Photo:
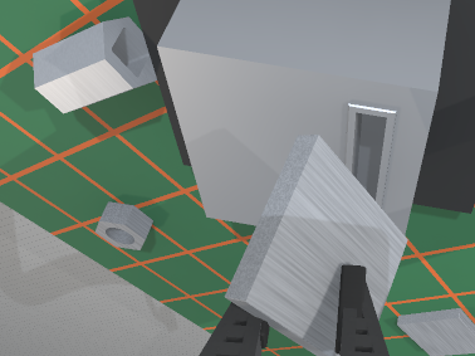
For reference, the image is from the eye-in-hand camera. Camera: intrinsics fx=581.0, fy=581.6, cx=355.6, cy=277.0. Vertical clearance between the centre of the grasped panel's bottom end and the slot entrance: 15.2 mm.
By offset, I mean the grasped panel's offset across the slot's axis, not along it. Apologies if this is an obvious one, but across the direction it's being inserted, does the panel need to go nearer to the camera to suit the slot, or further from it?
further

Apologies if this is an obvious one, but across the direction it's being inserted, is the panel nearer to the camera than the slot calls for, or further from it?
nearer

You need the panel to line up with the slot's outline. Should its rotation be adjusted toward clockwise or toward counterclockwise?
It should be adjusted toward clockwise.

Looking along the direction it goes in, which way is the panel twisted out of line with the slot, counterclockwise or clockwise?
It's twisted 31° counterclockwise out of line.

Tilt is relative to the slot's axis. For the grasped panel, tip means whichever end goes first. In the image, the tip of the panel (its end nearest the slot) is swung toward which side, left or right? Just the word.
right

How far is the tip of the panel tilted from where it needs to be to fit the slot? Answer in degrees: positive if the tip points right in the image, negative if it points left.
+9°

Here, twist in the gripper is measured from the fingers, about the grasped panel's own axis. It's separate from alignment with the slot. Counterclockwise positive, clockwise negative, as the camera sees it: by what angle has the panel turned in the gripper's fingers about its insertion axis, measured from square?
34°

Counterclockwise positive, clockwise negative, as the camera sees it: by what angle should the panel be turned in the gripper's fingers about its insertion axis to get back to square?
-34°

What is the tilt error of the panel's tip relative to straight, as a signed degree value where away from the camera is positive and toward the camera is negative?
-12°

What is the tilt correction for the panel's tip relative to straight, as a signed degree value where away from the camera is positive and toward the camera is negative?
+12°
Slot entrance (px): (364, 178)
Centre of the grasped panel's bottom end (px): (358, 192)
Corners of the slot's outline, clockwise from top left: (355, 112), (386, 117), (371, 229), (347, 225)
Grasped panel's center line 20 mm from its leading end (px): (333, 256)
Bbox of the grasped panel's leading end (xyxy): [297, 134, 408, 239]
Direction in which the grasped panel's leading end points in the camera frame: [0.34, -0.89, 0.30]
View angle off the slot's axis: 51°
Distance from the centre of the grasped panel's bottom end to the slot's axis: 12.1 mm
